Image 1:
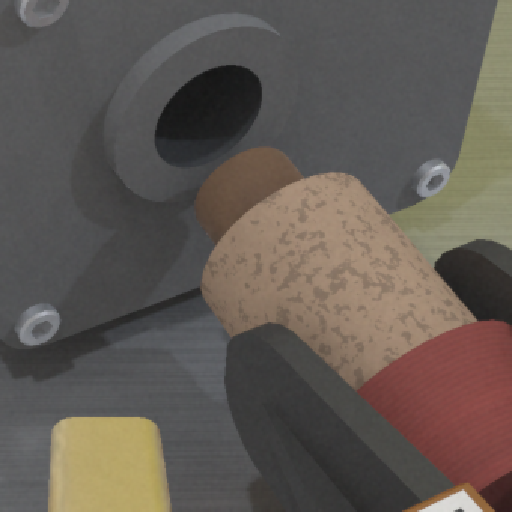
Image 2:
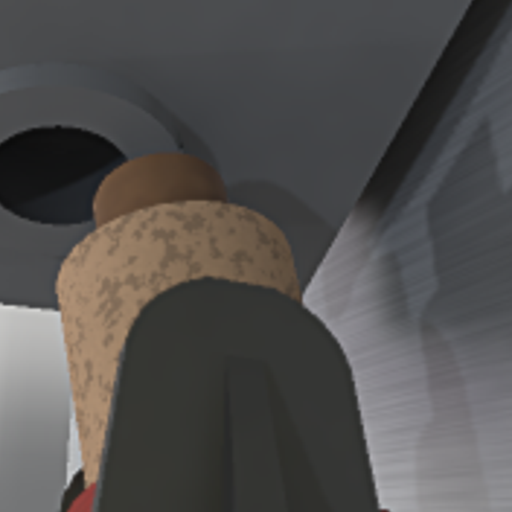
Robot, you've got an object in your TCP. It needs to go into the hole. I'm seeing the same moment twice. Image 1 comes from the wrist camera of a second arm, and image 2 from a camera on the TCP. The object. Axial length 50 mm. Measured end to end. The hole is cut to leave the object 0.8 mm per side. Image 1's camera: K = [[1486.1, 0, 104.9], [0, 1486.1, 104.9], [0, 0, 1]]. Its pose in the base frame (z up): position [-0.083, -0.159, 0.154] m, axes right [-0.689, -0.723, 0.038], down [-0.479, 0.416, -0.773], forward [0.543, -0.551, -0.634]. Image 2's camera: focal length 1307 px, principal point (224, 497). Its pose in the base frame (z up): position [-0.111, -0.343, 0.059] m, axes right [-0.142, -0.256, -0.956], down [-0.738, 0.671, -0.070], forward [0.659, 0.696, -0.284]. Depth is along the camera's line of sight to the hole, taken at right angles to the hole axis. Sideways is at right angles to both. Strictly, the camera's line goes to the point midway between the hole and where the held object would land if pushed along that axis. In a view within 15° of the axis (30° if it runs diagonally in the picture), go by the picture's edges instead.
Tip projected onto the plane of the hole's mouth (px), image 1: (225, 169)
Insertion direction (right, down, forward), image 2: [-0.07, -0.89, 0.45]
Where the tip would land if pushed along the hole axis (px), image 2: (157, 170)
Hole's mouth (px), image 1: (209, 117)
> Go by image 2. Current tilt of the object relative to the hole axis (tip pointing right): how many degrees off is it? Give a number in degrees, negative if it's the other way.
-6.2
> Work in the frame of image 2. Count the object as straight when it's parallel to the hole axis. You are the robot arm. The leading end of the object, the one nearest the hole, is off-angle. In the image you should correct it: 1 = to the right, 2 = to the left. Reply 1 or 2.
1
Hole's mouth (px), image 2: (59, 177)
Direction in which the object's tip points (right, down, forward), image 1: [-0.47, -0.65, 0.59]
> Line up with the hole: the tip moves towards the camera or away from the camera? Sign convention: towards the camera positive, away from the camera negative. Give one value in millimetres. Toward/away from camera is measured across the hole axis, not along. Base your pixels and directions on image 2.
-0.9
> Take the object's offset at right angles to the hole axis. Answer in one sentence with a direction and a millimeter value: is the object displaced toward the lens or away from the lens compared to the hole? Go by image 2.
It is displaced 0.9 mm toward the lens.
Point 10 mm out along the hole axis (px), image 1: (254, 166)
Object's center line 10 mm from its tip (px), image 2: (174, 275)
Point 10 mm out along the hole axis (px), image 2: (60, 255)
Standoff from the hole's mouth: 3.4 mm
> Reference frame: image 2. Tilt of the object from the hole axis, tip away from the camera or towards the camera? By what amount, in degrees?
Towards, 1.2°
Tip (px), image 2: (158, 195)
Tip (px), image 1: (239, 185)
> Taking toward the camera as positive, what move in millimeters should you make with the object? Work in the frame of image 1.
9.9 mm
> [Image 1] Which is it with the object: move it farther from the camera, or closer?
Move it closer to the camera, 9.9 mm.
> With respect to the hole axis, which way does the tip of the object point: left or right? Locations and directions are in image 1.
Right
